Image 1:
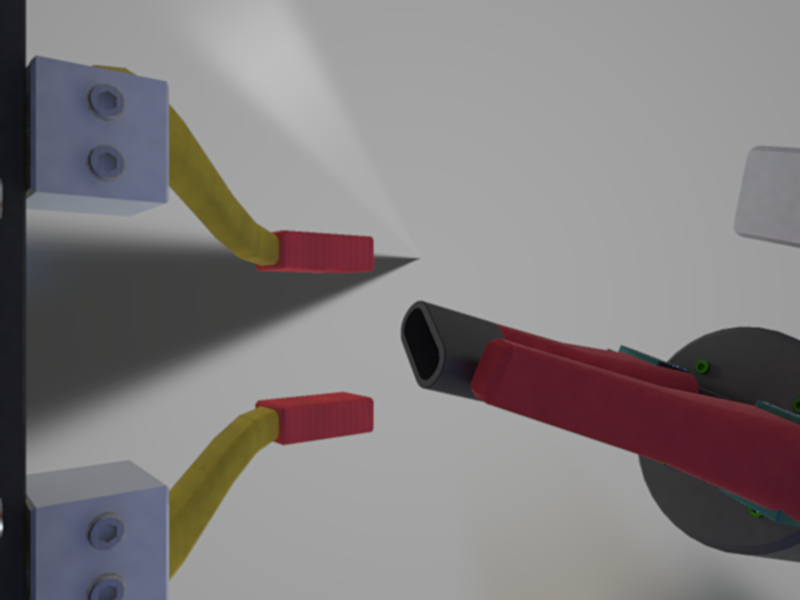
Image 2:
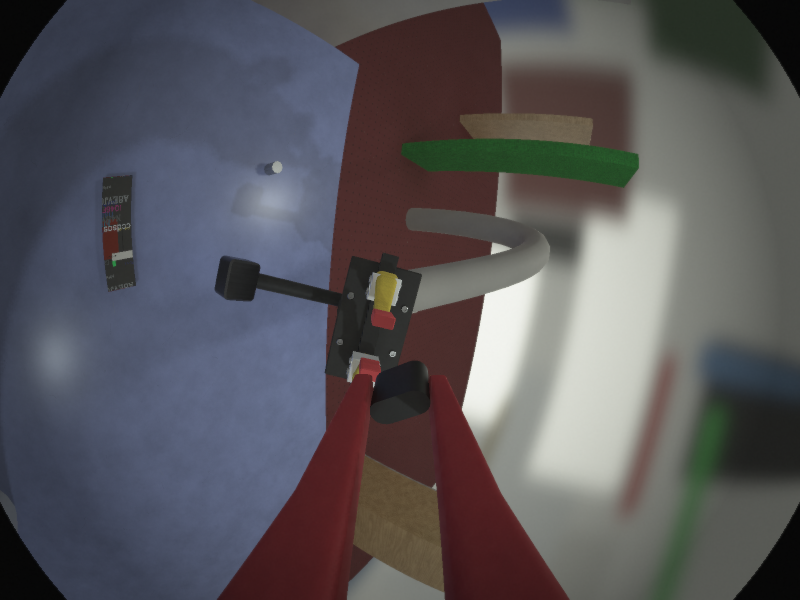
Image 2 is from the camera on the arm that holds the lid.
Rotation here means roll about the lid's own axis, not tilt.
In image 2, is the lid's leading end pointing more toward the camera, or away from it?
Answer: Away

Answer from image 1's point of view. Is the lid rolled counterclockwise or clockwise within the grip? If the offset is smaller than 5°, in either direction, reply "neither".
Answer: Clockwise

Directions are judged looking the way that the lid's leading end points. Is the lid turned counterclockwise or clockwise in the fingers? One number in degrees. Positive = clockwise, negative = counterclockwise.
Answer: -26.0

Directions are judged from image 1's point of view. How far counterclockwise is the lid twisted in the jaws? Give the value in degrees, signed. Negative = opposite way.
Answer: -26.0
